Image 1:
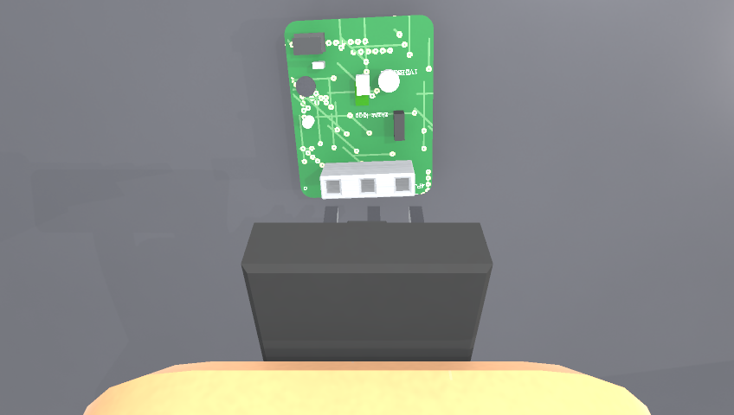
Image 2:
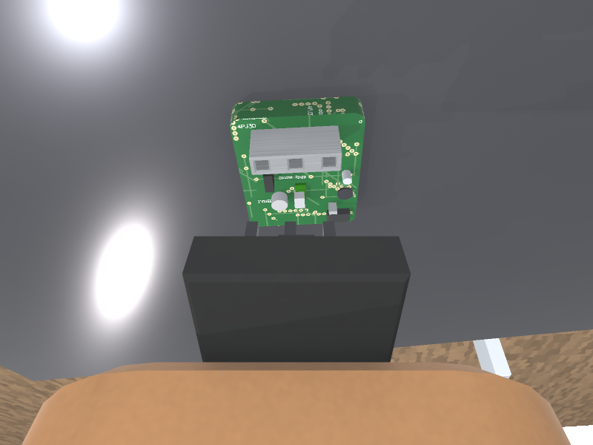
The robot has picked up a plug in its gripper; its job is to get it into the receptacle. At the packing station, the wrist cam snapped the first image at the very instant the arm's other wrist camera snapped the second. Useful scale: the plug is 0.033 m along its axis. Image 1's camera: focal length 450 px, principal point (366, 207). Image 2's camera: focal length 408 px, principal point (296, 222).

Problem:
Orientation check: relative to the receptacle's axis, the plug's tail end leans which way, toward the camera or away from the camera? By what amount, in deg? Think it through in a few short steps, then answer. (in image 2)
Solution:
Leading end at (290, 225)
10 mm back along its center line: (290, 246)
If it were straight, that would be at (291, 251)
The difference has a component of 4.7 px toward the camera
At about 1.91 px/mm, that's 4.7 / 1.91 = 2.5 mm
Its tail end leans asin(2.5 / 10) = 14° that way, so its leading end points away from the camera
Final answer: Toward, 14 deg
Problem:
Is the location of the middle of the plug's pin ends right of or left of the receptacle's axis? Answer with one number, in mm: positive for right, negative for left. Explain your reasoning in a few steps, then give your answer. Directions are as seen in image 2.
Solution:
Leading end at (290, 225), receptacle at (295, 164)
Gap along the axis ≈ 26.0 mm
Pushed straight in, it lands at (289, 168)
Its miss has a component of 6.4 px left
Scale that way ≈ 2.8 px/mm
Offset = 6.4 / 2.8 = 2.3 mm
Final answer: -2.3
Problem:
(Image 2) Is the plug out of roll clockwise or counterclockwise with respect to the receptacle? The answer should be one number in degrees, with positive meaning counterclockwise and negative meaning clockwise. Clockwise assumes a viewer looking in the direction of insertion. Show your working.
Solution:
Across its leading end, its midline runs from (247, 225) to (333, 225)
Matched to the receptacle, that would run from (247, 227) to (333, 224)
So it's rolled about 3° clockwise
Final answer: -3
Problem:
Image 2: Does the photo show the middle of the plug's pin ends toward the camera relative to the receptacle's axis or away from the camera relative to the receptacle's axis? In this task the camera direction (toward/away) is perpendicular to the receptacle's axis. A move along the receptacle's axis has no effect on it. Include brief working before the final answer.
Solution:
Image 2: leading end at (290, 225), receptacle at (295, 164)
Image 1: leading end at (373, 211), receptacle at (367, 186)
Let g be the gap along the axis, d the offset away from image 2's camera, and s the offset to the right in image 2
s ≈ -2.3 mm
In image 2 it looks 19.1 mm out along the axis: 0.68 g + 0.73 d + 0.01 s = 19.1
In image 1 it looks 7.0 mm out along the axis: 0.34 g - 0.94 d + 0.07 s = 7.0
Solving: g = 26.1 mm, d = 1.8 mm
Final answer: Away
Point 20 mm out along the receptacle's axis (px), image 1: (366, 208)
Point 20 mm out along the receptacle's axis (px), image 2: (297, 207)
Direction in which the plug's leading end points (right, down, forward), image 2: [0.00, -0.60, 0.80]
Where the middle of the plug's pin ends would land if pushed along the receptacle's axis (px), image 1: (374, 181)
